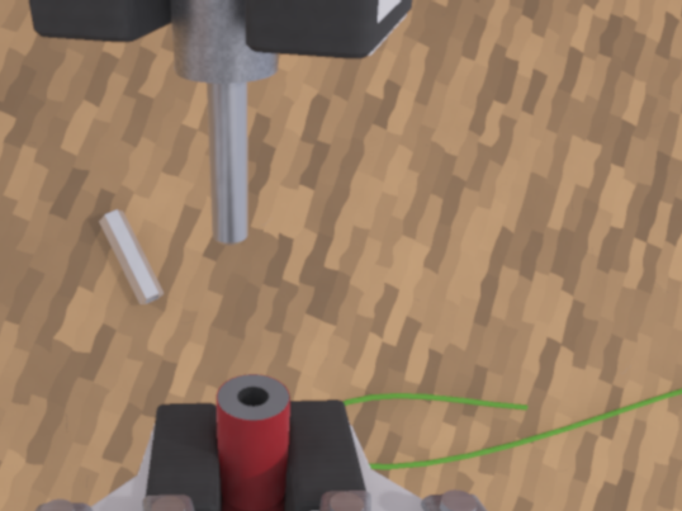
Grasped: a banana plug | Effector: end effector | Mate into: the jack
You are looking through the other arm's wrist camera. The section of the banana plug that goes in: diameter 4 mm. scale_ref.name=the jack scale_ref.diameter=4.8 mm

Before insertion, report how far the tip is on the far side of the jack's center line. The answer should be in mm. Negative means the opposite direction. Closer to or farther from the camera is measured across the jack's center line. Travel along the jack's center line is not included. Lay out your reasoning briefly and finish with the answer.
Tip at [230, 239], jack at [253, 396]
Gap along the axis ≈ 29.7 mm
Pushed straight in, it lands at [234, 435]
Its miss has a component of 38.4 px toward the camera
Scale that way ≈ 4.56 px/mm
Offset = 38.4 / 4.56 = 8.4 mm
Final answer: -8.4
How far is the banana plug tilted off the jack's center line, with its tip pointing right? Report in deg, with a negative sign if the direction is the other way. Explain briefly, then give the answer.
Tip at [230, 239]
20 mm back along its center line: [226, 46]
If it were straight, that would be at [226, 46]
The difference has a component of 0.0 px right
At about 10.56 px/mm, that's 0.0 / 10.56 = 0.0 mm
Its back end leans asin(0.0 / 20) = 0° that way
Final answer: 0
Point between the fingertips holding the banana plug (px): [228, 23]
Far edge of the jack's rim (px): [252, 386]
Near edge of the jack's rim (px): [253, 406]
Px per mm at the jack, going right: 6.8
